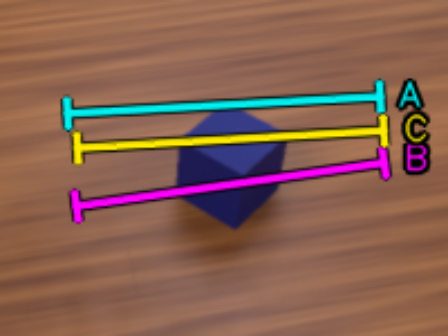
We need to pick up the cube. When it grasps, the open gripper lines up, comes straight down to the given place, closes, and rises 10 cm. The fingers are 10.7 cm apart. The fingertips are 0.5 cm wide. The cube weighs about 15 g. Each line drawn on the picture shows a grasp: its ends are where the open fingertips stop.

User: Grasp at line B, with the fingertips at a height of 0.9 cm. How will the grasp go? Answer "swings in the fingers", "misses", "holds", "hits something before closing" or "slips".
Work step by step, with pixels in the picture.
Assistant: Open fingertips: [76, 206] and [384, 162]
Way in: clear.
The fingers overlap it by 1.7 cm from their tips.
Width at the pads: 3.3 cm
Once gripped, the pads press on it about 10° from head-on.
Weight: about 15 g
Center of mass: [230, 165], 0.6 cm horizontally from the middle of where it's gripped
The pads can hold that.
Answer: holds
